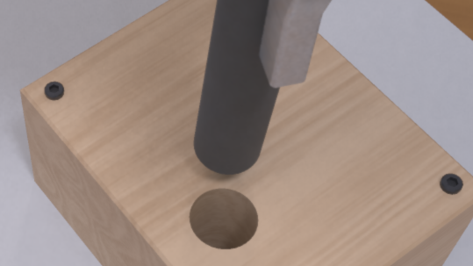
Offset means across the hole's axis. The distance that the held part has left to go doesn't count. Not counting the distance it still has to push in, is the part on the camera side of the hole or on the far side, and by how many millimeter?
On the far side, 12.4 mm.
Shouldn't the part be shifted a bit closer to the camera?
Yes
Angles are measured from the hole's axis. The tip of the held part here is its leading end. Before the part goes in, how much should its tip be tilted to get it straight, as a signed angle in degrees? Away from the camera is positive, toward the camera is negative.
-4°
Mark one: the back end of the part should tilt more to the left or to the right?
left
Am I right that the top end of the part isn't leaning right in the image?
No
